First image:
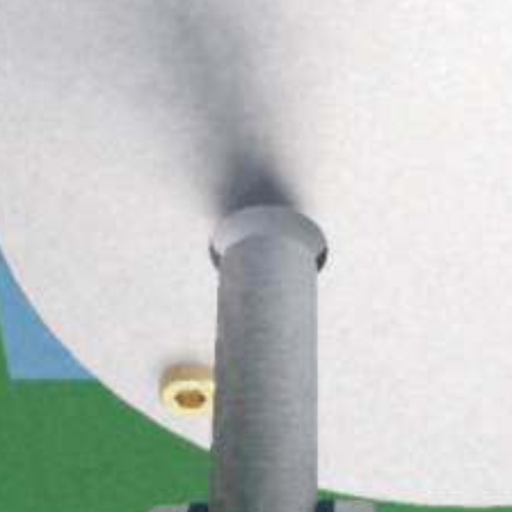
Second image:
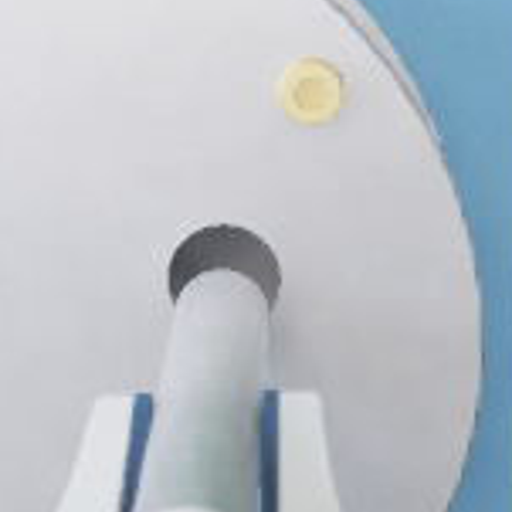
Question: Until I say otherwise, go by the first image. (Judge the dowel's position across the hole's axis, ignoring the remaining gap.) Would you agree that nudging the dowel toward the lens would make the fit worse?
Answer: Yes
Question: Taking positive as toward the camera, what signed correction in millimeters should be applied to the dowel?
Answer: -2 mm
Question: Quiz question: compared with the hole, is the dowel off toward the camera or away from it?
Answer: Toward it
